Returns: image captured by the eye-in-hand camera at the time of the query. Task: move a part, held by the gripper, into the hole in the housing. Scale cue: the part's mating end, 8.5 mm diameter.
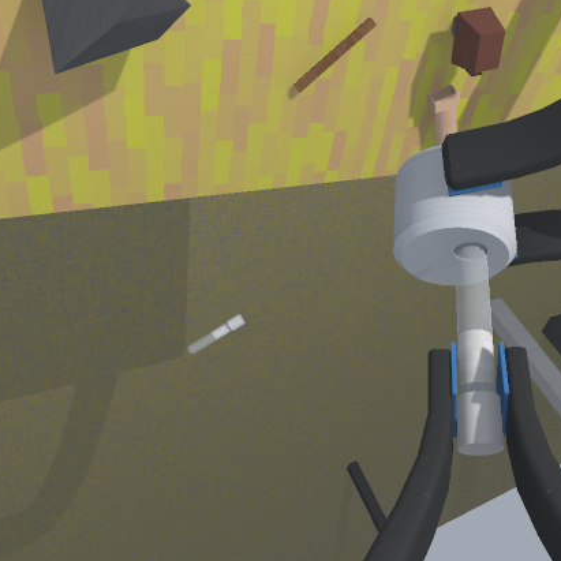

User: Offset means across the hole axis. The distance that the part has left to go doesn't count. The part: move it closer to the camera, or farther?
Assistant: Farther
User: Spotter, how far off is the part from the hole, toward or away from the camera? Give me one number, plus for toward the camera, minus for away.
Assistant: +3 mm
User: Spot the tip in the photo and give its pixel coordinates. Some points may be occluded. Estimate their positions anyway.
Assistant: (470, 248)
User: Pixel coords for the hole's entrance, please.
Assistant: (470, 251)
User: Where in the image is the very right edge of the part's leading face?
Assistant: (477, 248)
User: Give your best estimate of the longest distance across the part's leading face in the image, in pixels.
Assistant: 14 px
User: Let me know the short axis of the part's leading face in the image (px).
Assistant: 8 px
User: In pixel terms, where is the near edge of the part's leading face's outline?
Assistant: (470, 244)
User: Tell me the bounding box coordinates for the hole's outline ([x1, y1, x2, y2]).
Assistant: [453, 242, 487, 260]
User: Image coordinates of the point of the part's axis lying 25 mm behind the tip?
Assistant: (474, 332)
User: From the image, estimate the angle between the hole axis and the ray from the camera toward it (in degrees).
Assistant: 57°
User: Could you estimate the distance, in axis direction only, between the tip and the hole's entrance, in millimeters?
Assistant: 1 mm
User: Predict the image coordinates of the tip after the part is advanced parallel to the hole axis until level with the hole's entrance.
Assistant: (470, 245)
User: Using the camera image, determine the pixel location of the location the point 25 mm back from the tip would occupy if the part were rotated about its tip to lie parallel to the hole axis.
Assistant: (474, 332)
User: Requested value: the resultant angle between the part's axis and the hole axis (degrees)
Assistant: 0°
